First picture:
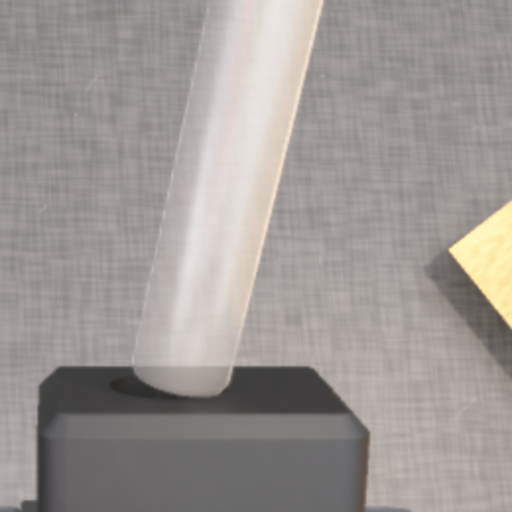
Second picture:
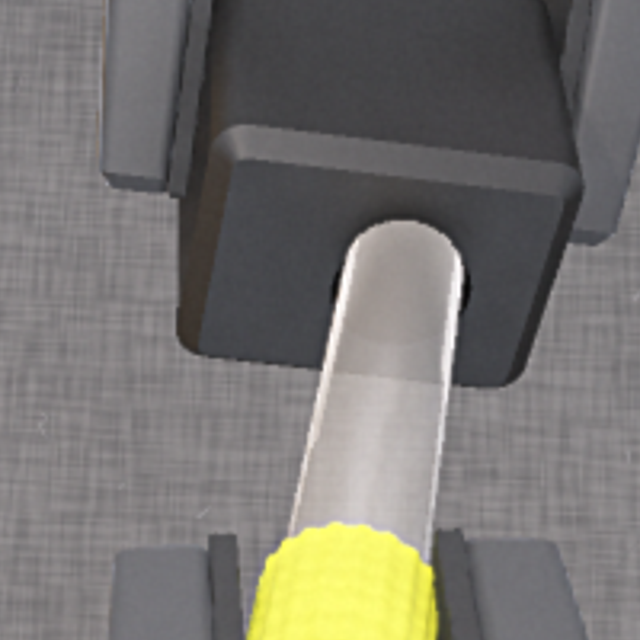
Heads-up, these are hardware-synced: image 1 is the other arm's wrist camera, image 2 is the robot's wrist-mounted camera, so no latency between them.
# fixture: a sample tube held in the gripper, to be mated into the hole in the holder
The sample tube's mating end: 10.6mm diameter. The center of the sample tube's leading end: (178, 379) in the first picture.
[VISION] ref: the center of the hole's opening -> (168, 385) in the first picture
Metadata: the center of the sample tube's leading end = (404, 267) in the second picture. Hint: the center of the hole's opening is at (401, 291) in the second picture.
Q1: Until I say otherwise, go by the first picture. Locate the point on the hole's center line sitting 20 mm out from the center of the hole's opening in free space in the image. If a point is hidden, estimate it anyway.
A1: (172, 201)

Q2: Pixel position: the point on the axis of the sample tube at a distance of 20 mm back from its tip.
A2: (220, 195)

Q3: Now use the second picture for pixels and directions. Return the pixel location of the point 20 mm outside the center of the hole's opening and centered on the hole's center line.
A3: (416, 439)

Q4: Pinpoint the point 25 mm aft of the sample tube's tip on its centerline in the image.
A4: (379, 416)

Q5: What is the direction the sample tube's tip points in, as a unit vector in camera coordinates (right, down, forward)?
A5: [0.17, -0.57, 0.80]

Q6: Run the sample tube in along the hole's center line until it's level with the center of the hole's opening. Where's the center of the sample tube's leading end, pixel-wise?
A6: (403, 255)

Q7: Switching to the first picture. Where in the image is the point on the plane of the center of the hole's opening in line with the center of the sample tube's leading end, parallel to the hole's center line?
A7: (178, 394)

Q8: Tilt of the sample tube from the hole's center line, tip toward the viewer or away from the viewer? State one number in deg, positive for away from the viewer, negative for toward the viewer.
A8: 7

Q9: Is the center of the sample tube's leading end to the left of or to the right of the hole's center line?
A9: right

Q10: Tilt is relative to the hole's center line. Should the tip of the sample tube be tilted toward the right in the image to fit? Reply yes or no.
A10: yes

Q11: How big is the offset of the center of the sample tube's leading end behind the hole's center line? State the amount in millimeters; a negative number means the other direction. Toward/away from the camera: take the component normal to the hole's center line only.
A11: -4

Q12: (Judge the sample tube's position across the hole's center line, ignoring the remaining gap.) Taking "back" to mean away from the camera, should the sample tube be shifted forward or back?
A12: back

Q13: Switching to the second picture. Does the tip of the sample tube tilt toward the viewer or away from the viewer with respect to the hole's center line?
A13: away
